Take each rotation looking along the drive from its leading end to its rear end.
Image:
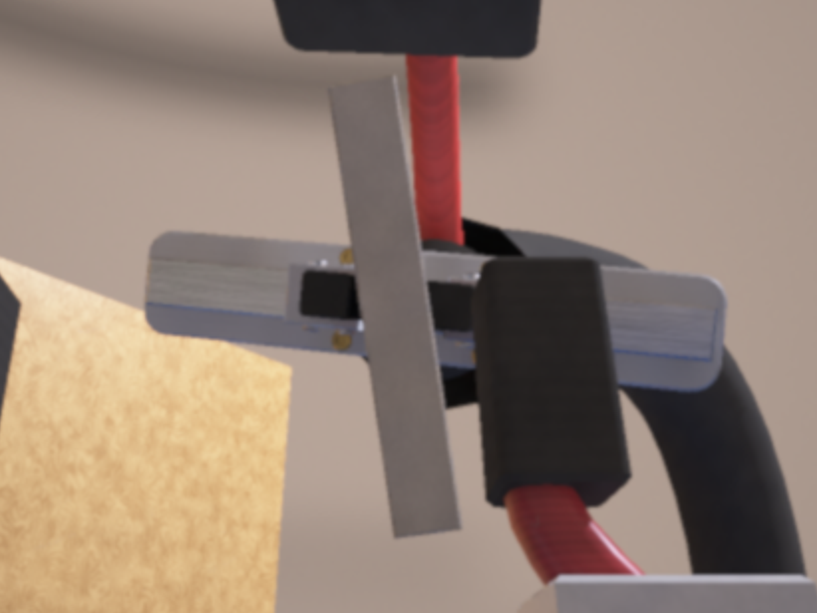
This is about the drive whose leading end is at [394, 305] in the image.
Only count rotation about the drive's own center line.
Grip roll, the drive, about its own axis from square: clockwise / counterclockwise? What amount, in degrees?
counterclockwise, 14°
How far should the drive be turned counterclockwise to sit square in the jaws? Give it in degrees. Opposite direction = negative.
-14
